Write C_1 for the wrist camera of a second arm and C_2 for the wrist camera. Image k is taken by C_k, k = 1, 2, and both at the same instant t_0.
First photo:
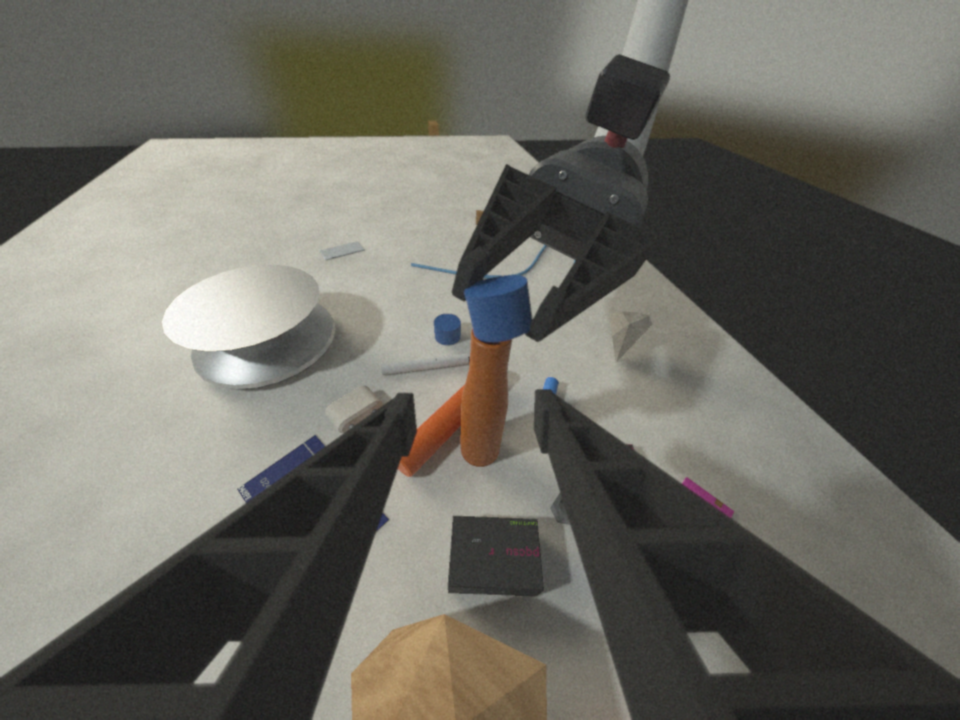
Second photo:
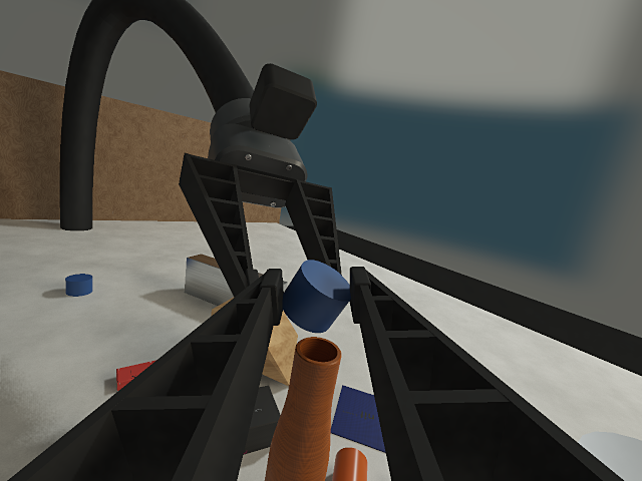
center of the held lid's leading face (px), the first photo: (503, 328)
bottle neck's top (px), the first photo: (492, 333)
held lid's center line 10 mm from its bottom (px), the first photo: (499, 306)
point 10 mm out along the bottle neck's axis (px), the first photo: (493, 316)
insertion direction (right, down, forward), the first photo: [-0.05, 0.68, 0.73]
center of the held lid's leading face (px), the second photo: (305, 310)
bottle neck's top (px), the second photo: (318, 349)
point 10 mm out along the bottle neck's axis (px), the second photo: (322, 328)
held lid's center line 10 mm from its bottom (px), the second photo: (317, 294)
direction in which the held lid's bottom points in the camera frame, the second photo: [-0.51, 0.79, 0.35]
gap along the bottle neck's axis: 13 mm
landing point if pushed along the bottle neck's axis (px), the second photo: (301, 336)
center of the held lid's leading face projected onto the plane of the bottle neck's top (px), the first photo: (500, 349)
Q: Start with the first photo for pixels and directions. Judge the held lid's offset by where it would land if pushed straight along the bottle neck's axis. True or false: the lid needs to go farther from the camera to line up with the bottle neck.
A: True
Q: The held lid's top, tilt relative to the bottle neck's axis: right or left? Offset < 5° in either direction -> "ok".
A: left
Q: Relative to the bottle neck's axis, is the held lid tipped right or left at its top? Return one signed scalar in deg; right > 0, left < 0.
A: -16
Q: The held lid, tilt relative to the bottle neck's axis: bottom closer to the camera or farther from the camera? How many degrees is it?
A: 17° closer
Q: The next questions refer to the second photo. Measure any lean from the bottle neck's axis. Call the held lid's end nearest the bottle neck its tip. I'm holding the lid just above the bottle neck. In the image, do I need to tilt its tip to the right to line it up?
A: Yes
